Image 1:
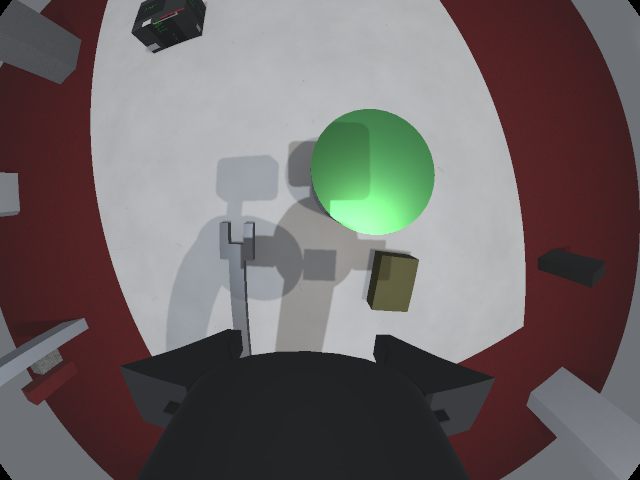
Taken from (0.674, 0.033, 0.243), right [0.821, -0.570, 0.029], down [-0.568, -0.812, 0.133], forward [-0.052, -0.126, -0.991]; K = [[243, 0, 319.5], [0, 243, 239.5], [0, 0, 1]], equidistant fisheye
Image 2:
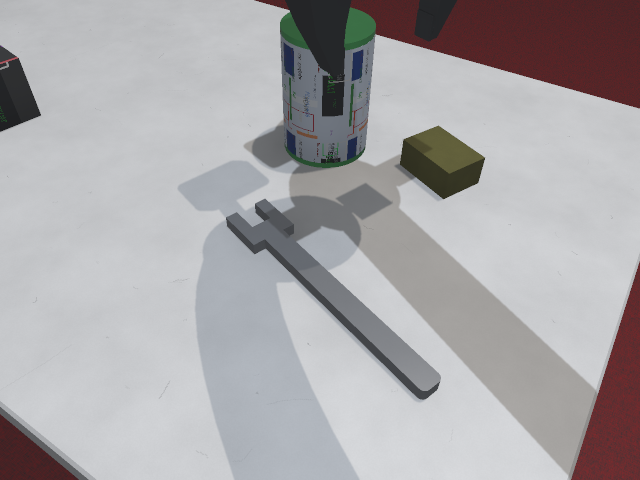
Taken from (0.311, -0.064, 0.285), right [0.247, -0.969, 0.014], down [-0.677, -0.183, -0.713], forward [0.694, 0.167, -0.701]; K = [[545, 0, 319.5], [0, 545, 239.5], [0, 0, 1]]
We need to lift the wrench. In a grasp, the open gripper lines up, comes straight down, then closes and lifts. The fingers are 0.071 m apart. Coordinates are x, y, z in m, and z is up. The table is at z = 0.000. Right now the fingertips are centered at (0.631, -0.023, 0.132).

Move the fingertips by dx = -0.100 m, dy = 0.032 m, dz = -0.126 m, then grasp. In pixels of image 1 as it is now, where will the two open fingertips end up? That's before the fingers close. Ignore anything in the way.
(192, 299) and (250, 306)

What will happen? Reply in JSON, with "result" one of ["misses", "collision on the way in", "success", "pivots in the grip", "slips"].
{"result": "success"}
